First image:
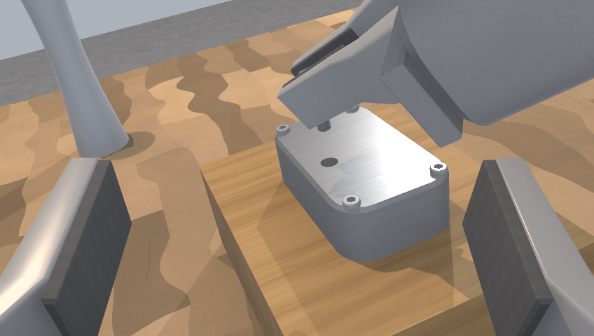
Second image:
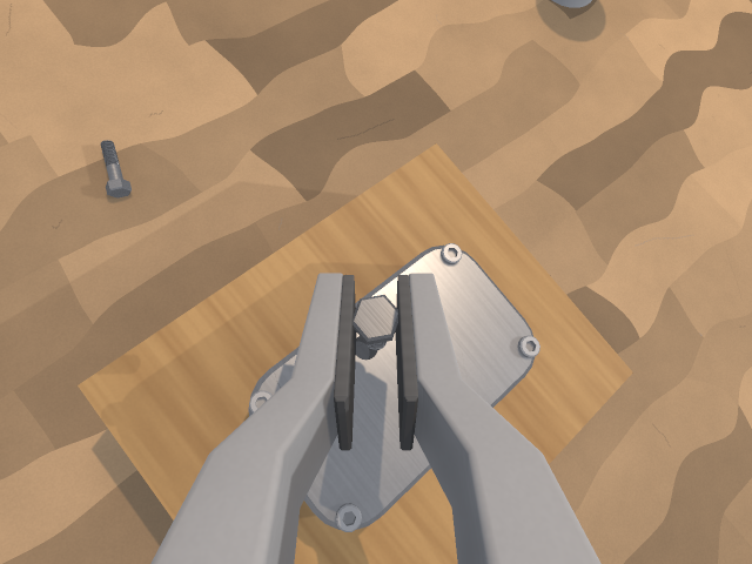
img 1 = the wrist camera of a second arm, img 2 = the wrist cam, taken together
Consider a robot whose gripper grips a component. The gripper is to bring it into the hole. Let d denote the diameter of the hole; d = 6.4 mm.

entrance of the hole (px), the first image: (329, 162)
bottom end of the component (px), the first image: (324, 127)
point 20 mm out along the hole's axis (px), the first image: (321, 112)
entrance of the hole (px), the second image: (365, 347)
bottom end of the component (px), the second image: (376, 339)
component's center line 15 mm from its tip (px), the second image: (376, 325)
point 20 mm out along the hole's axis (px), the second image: (381, 335)
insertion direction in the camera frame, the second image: [-0.18, 0.26, 0.95]
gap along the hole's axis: 14.1 mm
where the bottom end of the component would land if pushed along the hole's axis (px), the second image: (365, 347)
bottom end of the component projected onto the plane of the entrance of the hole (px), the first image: (329, 162)

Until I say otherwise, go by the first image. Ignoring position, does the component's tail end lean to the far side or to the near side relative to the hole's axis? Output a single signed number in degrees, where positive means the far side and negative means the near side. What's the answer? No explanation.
-9

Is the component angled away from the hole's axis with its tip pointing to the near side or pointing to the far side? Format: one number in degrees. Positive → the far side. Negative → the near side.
9

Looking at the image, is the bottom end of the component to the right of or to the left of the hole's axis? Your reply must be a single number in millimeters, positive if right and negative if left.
0.2

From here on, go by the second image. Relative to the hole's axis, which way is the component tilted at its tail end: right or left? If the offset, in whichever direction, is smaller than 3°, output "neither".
left

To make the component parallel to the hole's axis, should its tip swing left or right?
left
